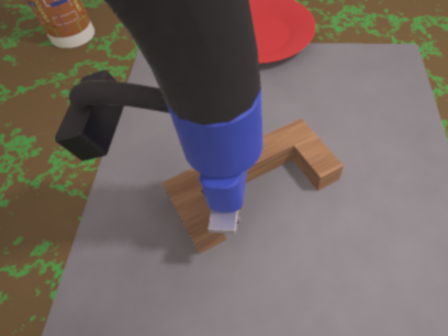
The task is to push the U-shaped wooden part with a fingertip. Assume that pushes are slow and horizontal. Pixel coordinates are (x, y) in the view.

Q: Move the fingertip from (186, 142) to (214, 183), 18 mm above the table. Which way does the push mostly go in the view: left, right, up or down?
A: down

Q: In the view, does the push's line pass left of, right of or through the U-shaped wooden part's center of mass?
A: Left of it

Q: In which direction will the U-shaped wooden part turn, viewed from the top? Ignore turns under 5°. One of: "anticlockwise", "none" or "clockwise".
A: anticlockwise
